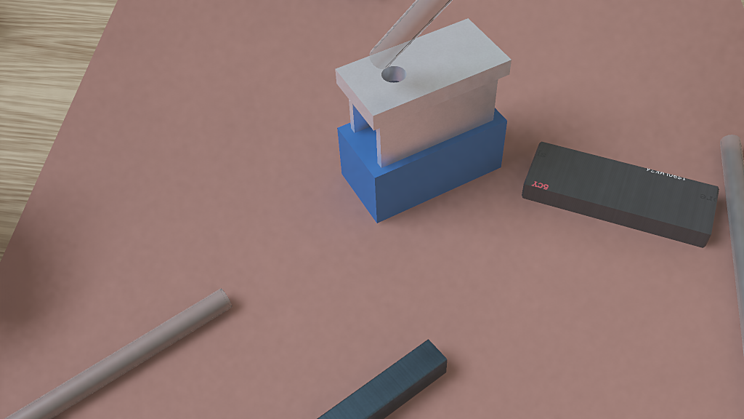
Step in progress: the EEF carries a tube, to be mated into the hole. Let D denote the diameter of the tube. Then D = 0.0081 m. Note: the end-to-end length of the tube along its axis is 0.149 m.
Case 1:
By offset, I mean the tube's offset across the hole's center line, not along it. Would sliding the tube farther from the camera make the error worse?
No
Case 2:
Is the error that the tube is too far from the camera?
No
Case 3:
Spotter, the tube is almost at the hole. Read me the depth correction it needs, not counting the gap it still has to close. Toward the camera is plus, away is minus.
-6.2 mm
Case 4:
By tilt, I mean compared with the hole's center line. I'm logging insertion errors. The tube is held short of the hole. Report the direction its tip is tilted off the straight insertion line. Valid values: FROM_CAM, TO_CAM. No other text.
FROM_CAM
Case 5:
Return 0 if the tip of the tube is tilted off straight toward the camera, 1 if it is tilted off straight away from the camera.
1
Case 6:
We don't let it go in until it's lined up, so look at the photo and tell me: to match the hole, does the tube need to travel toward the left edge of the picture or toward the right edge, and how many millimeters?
Toward the right edge, 4.8 mm
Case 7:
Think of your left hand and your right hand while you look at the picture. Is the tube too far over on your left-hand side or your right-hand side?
It's too far over on the left-hand side.
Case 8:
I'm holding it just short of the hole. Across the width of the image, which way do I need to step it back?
To the right.
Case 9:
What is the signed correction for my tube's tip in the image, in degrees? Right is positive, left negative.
29°
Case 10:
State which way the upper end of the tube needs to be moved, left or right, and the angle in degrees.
Left, 29 degrees
